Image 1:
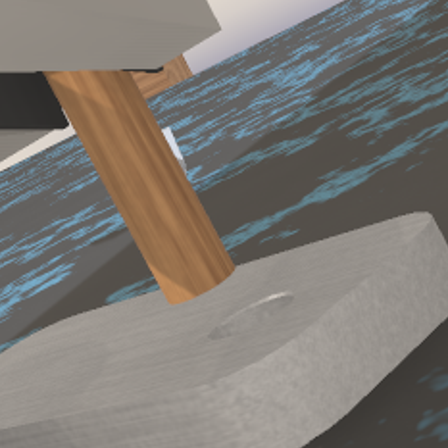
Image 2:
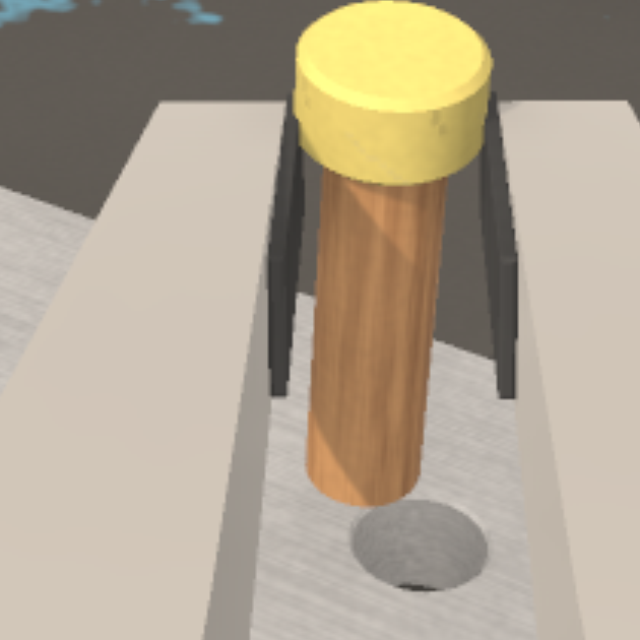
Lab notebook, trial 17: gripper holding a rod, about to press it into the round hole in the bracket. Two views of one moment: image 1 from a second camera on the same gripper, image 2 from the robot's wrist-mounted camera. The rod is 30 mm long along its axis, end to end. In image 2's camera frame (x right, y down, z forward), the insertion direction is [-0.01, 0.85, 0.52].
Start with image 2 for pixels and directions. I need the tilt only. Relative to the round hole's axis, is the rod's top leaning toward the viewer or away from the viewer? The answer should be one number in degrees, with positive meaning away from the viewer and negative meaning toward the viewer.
-3
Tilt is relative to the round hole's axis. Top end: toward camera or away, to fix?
away
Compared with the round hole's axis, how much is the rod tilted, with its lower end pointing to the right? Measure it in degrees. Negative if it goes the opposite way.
0
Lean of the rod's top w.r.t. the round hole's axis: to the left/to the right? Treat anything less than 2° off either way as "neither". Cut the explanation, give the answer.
neither
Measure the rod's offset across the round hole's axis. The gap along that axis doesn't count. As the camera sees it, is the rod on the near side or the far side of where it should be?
the far side
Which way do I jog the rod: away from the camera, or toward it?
toward
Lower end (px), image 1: (201, 284)
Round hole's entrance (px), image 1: (251, 315)
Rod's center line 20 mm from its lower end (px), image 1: (97, 92)
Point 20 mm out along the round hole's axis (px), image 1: (147, 116)
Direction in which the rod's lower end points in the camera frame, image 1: [0.48, 0.88, 0.06]
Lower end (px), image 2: (362, 466)
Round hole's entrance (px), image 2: (420, 541)
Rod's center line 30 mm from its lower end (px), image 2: (394, 55)
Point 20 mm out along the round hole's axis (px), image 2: (443, 274)
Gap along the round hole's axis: 3.9 mm
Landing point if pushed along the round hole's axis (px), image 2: (359, 515)
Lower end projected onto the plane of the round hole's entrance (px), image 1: (221, 322)
